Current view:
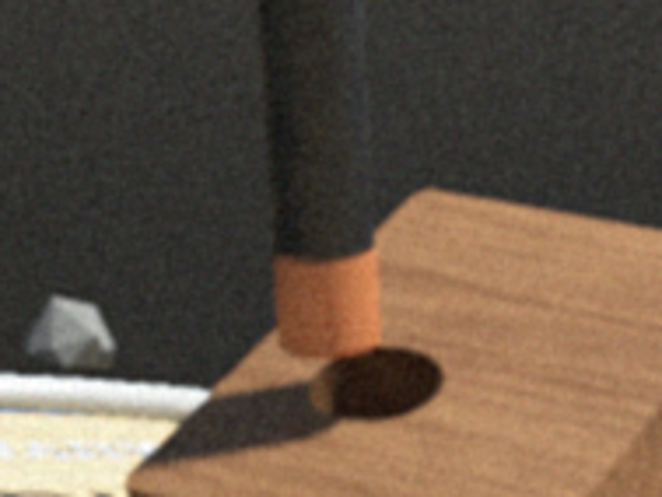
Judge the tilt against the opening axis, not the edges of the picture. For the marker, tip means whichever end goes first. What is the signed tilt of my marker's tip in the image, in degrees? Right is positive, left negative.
-5°

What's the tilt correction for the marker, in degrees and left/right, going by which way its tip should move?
5° right

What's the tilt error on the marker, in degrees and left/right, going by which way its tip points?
5° left

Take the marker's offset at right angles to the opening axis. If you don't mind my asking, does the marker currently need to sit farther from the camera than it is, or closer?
farther

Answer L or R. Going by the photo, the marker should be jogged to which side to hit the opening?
R

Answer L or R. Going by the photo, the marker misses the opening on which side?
L

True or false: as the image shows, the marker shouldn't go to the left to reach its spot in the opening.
True

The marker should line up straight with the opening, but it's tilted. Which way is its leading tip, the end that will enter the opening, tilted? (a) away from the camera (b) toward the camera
b

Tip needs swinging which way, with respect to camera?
Away from the camera.
